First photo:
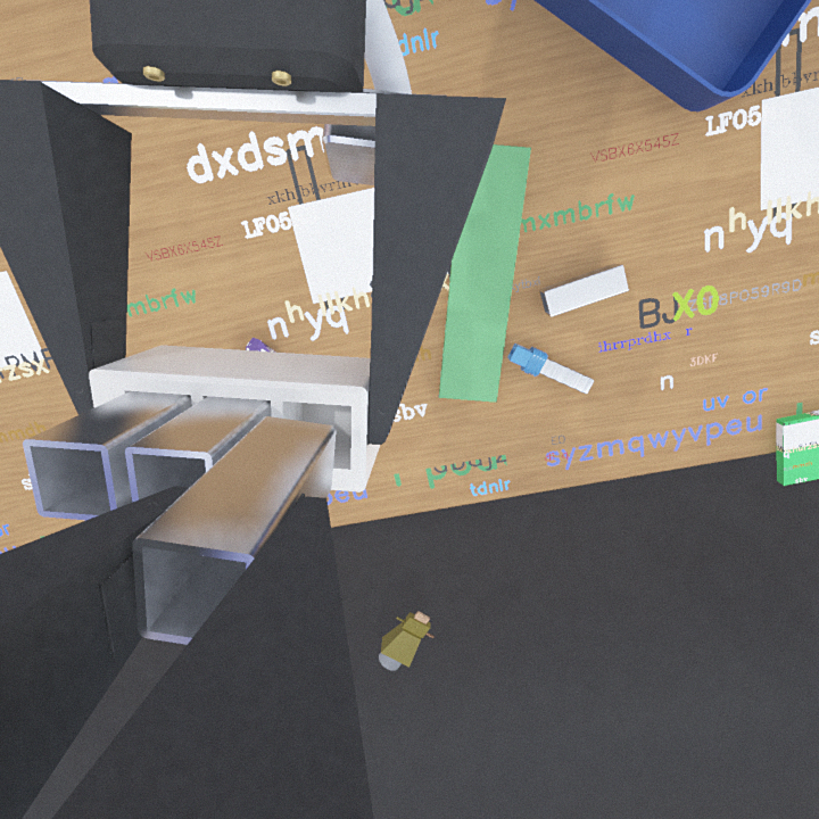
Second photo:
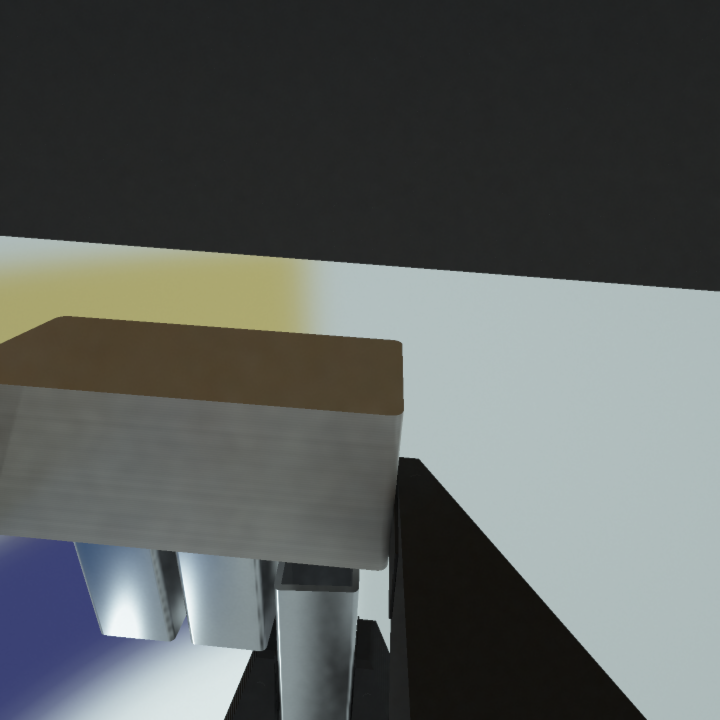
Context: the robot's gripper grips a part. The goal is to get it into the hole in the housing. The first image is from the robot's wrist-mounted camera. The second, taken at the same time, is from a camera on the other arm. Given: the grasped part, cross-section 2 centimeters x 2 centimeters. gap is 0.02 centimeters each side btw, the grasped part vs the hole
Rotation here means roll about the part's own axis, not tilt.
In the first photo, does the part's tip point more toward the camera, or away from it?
Away

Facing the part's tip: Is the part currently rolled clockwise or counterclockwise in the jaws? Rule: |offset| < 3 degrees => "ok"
Counterclockwise
